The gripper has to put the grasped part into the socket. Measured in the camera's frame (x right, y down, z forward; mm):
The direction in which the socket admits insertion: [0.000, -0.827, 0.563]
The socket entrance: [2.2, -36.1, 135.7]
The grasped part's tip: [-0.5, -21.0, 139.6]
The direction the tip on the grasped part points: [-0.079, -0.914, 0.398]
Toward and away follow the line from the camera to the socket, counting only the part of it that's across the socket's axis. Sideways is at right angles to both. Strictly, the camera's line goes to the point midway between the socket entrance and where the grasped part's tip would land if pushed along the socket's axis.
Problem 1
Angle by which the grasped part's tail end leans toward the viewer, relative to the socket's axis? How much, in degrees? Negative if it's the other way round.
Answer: -10.7
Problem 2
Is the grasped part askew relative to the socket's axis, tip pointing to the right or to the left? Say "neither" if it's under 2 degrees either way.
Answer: Left
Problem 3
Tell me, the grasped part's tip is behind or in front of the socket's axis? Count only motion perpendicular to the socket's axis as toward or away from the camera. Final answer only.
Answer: Behind
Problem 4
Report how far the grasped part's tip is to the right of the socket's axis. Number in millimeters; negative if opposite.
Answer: -2.9
